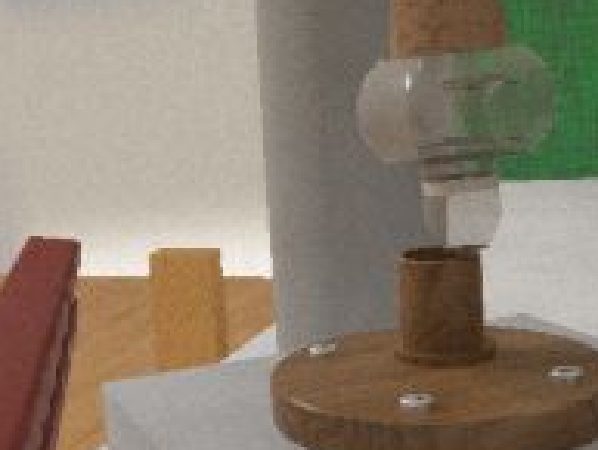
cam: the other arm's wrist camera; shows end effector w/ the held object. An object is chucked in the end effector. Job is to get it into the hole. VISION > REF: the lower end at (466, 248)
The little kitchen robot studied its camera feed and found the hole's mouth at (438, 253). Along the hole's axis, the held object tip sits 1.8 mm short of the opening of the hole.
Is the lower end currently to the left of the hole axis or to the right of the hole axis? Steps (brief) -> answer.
Lower end at (466, 248), hole at (438, 253)
Gap along the axis ≈ 1.8 mm
Pushed straight in, it lands at (466, 257)
Its miss has a component of 28.1 px right
Scale that way ≈ 5.14 px/mm
Offset = 28.1 / 5.14 = 5.5 mm
So: right
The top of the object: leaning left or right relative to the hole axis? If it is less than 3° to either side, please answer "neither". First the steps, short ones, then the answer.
Lower end at (466, 248)
30 mm back along its center line: (453, 96)
If it were straight, that would be at (459, 96)
The difference has a component of 6.1 px left
At about 5.33 px/mm, that's 6.1 / 5.33 = 1.1 mm
Its top leans asin(1.1 / 30) = 2° that way, so its lower end points right
So: neither
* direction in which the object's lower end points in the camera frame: [0.12, 0.99, 0.11]
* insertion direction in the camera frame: [0.09, 0.98, 0.16]
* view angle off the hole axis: 79°
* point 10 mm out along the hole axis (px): (436, 204)
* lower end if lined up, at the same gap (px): (438, 244)
